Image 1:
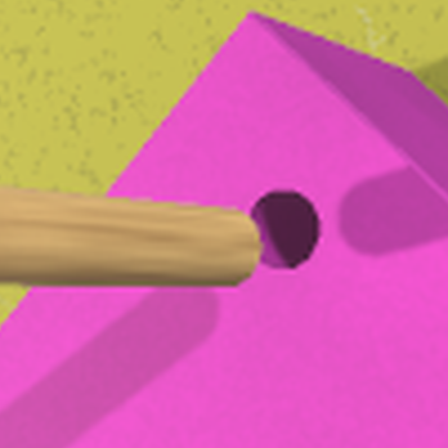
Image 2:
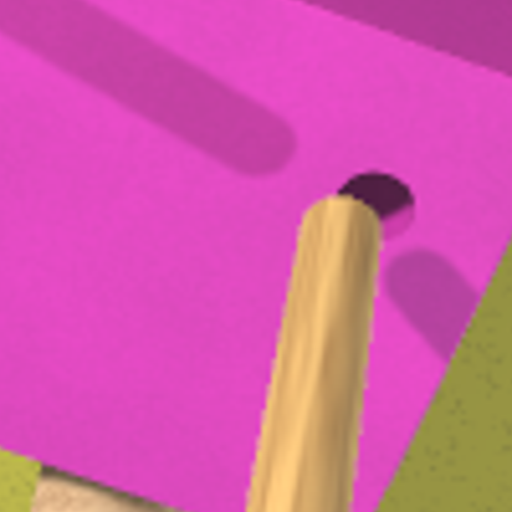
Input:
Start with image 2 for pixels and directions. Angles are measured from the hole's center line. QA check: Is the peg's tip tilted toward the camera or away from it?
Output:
The tip is tilted 2° away from the camera.
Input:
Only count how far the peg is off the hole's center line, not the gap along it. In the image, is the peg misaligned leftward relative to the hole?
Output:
Yes
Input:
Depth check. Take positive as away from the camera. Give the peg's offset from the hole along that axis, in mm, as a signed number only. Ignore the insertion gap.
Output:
-1
